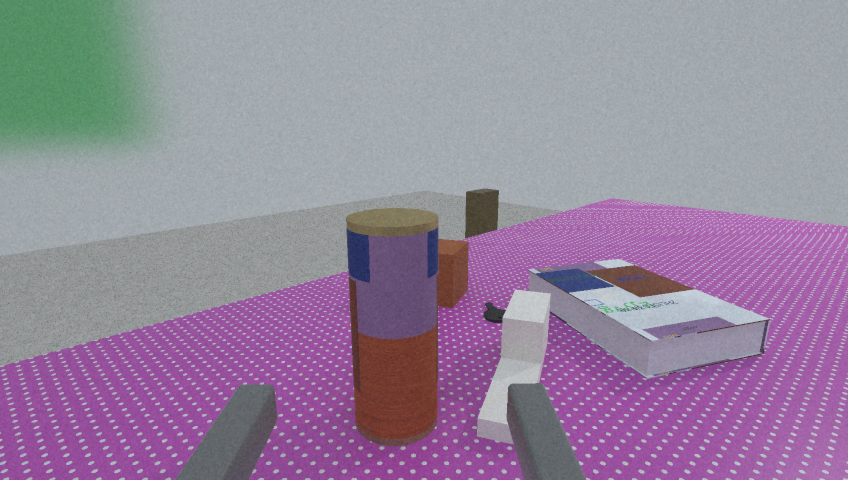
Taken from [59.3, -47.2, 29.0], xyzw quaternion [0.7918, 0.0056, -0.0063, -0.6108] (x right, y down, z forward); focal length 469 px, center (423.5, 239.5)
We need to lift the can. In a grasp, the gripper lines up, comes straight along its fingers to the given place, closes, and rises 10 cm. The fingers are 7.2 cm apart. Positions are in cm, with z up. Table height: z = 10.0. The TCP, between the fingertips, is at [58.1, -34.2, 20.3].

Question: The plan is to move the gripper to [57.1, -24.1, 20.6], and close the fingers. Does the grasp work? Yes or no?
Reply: No

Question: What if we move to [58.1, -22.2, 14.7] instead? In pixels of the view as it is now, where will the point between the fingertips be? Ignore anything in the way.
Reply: [410, 366]

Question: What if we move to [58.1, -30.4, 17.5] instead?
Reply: [401, 408]

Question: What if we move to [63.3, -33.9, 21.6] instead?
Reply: [559, 361]

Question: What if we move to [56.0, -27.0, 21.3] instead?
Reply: [359, 290]
